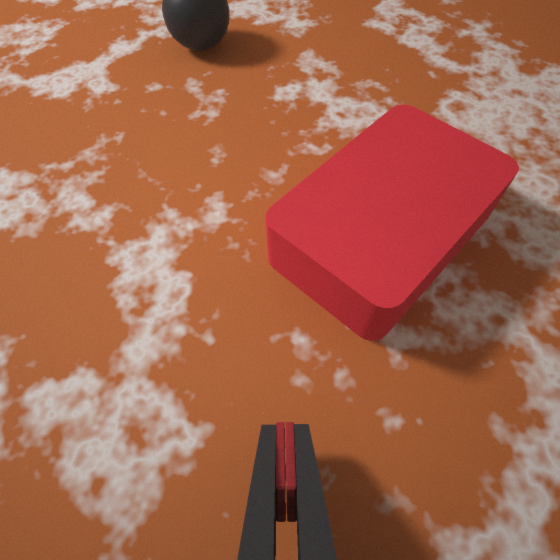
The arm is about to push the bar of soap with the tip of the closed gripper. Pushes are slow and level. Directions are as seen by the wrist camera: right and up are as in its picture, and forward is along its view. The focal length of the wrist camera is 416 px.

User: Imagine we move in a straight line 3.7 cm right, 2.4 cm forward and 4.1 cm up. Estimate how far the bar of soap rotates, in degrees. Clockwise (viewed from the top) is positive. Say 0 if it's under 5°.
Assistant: -12

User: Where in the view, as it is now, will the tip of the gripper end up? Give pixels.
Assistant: (393, 287)

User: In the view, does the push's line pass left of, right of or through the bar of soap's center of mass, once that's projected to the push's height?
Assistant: Right of it
